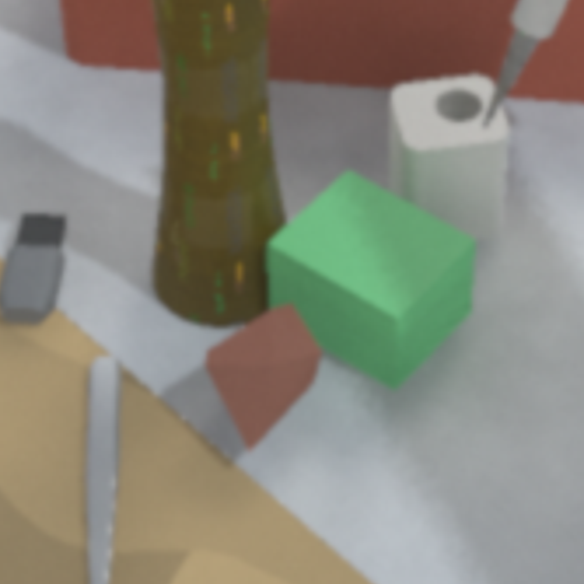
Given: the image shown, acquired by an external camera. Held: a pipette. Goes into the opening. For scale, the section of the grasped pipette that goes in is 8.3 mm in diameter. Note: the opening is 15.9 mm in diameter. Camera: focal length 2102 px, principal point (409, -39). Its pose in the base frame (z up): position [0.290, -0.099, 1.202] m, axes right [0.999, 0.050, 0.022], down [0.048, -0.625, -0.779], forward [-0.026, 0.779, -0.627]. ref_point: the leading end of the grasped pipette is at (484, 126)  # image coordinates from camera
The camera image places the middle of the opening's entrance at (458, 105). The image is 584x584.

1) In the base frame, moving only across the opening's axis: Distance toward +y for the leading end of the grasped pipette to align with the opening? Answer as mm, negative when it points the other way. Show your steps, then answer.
Move to the right ≈ -8.6 mm, along [1.00, -0.01, 0.00]
Move away from the viewer ≈ 40.3 mm, along [0.01, 1.00, 0.00]
y: -8.6 × -0.01 + 40.3 × 1.0 = 40.4 mm
So: +40.4
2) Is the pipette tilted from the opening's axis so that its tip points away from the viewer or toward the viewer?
Toward
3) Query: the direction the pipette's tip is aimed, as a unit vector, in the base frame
[-0.33, -0.21, -0.92]
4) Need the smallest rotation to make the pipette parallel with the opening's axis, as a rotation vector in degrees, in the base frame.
[12, -19, 0]
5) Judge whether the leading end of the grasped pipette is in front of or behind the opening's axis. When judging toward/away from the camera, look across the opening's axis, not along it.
In front
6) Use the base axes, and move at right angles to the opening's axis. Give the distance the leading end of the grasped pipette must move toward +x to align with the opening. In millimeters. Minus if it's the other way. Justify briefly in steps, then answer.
Move to the right ≈ -8.6 mm, along [1.00, -0.01, 0.00]
Move away from the viewer ≈ 40.3 mm, along [0.01, 1.00, 0.00]
x: -8.6 × 1.0 + 40.3 × 0.01 = -8.2 mm
So: -8.2
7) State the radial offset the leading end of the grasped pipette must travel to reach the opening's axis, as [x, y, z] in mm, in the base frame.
[-8.2, 40.4, 0.0]
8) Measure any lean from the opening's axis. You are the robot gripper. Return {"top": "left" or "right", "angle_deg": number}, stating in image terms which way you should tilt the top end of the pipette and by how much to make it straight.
{"top": "left", "angle_deg": 19}
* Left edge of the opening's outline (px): (434, 104)
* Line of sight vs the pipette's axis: 62 degrees
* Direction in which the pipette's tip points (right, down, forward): [-0.36, 0.83, 0.42]
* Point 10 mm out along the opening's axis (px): (459, 83)
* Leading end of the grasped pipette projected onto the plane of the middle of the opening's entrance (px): (480, 194)
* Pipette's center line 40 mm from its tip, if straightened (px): (490, 27)
